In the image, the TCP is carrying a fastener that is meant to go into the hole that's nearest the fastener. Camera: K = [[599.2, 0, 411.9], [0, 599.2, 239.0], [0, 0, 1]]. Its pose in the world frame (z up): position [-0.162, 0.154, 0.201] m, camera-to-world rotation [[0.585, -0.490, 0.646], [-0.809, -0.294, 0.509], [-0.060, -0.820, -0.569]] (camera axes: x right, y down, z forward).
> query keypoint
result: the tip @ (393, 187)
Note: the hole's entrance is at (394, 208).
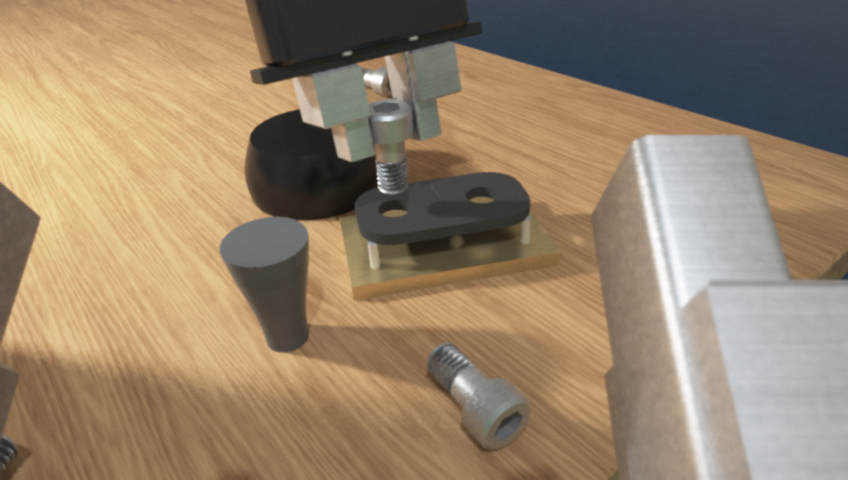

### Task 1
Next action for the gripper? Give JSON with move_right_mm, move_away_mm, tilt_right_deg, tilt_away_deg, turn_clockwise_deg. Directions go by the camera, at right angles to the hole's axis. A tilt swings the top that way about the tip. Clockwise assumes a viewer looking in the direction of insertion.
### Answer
{"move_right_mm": -0.4, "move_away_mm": 0.1, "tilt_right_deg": 0, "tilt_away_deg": 0, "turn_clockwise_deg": 0}
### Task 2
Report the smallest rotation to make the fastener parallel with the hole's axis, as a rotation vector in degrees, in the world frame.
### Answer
[0, 0, 0]
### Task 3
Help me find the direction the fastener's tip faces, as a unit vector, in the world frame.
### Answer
[0.00, 0.00, -1.00]
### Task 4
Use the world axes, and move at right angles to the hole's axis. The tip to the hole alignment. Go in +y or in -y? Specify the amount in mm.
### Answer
0 mm
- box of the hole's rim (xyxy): [378, 199, 410, 217]
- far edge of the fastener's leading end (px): (392, 180)
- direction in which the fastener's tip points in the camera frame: [0.06, 0.82, 0.57]
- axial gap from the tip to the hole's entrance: 13 mm
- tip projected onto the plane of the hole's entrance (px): (395, 208)
